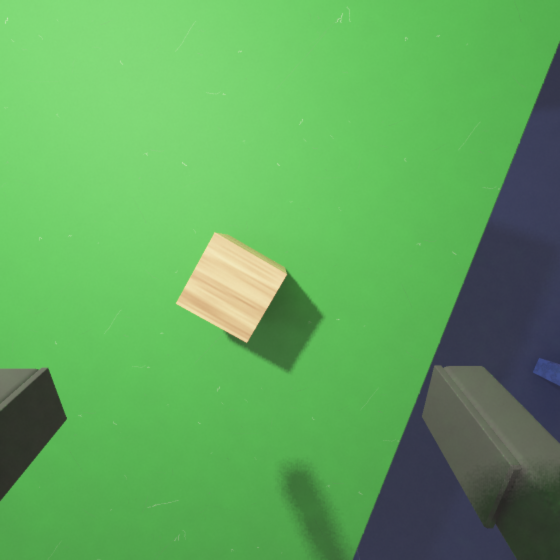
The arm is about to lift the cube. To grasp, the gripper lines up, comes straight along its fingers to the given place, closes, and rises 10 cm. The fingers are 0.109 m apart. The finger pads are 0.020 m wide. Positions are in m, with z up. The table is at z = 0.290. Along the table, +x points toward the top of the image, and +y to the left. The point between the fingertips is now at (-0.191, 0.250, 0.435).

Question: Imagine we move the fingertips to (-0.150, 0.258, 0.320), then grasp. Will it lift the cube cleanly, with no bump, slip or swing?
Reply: No

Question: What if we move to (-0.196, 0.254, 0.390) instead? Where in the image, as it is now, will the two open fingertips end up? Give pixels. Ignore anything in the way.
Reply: (124, 352) and (366, 351)

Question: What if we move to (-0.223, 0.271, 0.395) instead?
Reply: (84, 414) and (328, 413)

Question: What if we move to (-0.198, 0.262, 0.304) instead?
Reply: (173, 312) and (320, 312)

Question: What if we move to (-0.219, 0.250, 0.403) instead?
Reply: (123, 417) and (383, 416)

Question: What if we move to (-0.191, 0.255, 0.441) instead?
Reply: (24, 404) and (419, 402)

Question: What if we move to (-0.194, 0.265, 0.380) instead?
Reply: (111, 342) and (337, 341)

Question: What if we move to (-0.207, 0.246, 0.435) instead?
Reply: (75, 445) and (434, 442)
